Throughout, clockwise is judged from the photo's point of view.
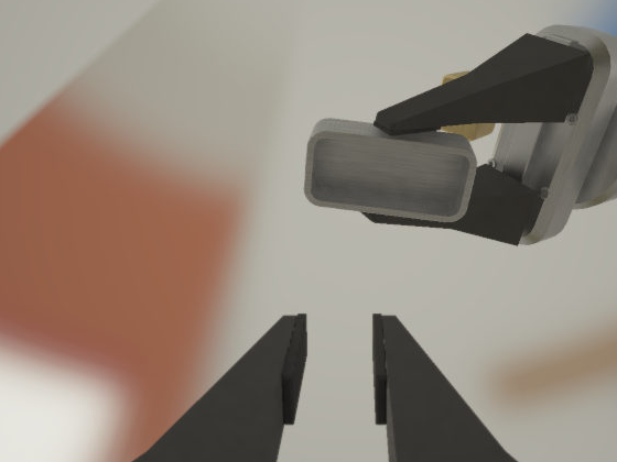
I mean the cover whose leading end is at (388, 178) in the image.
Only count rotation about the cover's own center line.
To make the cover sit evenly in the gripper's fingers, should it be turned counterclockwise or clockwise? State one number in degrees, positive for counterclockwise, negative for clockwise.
-3

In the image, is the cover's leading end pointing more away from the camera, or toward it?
toward

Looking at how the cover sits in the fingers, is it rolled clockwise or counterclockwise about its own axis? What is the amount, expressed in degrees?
3° counterclockwise
